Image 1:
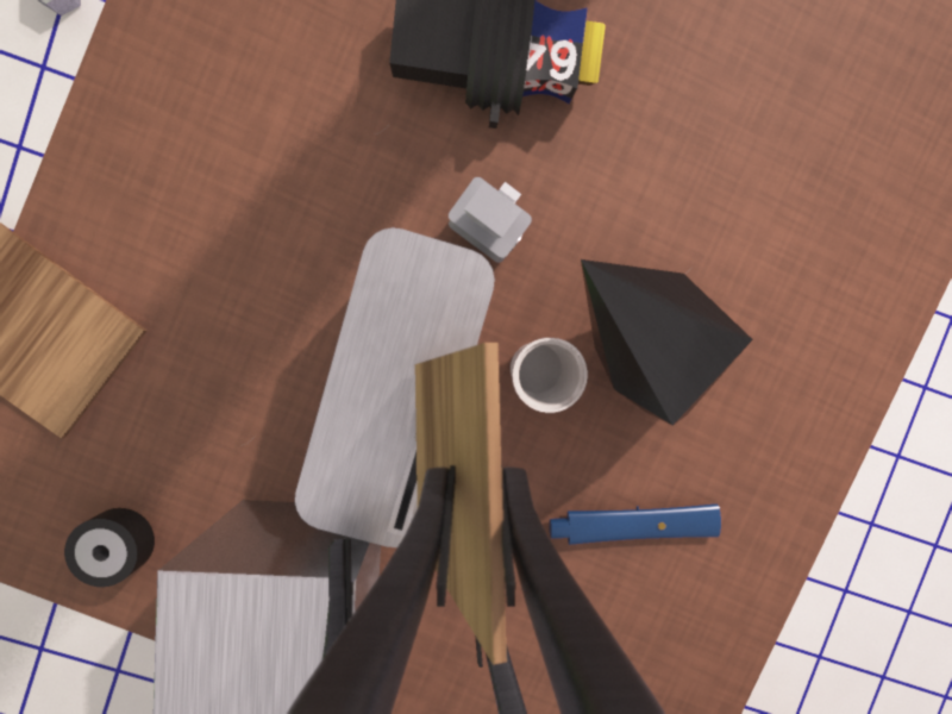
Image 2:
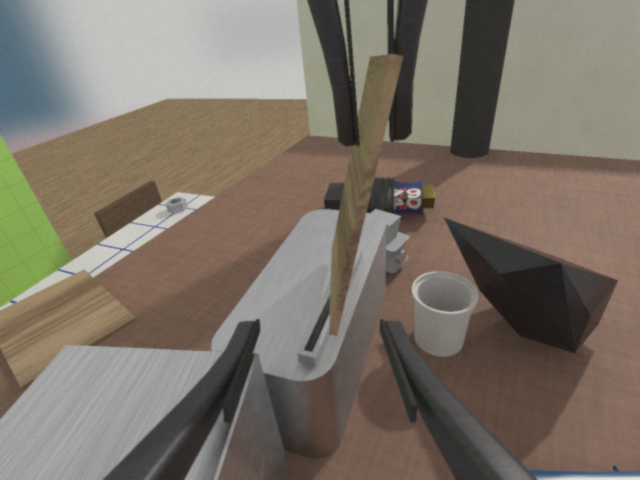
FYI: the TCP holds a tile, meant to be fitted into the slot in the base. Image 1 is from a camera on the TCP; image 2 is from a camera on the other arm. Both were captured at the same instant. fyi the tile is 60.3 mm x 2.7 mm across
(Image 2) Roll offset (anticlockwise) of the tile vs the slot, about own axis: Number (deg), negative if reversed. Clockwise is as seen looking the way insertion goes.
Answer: 17
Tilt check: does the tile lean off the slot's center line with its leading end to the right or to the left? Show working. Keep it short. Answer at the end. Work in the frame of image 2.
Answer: Leading end at (333, 284)
50 mm back along its center line: (360, 159)
If it were straight, that would be at (323, 164)
The difference has a component of 37.7 px to the right
At about 3.06 px/mm, that's 37.7 / 3.06 = 12.3 mm
Its tail end leans asin(12.3 / 50) = 14° that way, so its leading end points to the left
Final answer: Left
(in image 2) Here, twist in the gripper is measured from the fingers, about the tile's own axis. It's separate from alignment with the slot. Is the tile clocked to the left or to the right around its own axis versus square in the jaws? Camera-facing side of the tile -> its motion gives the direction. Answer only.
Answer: Right
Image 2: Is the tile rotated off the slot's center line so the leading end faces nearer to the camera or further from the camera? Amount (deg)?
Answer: 6° nearer
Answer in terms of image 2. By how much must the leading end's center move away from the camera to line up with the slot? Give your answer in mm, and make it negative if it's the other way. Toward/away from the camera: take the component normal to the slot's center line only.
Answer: -0.1
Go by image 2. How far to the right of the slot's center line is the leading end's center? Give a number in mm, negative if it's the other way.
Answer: -0.2
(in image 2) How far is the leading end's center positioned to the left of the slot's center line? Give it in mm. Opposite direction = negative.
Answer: 0.2
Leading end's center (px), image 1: (420, 451)
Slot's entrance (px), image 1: (421, 448)
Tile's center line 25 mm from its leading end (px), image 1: (435, 461)
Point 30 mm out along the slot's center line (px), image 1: (415, 473)
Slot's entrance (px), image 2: (334, 292)
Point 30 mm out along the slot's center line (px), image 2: (329, 228)
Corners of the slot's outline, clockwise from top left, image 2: (351, 249), (357, 250), (312, 352), (303, 350)
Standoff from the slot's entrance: 4.2 mm
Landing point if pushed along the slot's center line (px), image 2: (334, 292)
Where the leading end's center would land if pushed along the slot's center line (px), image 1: (420, 448)
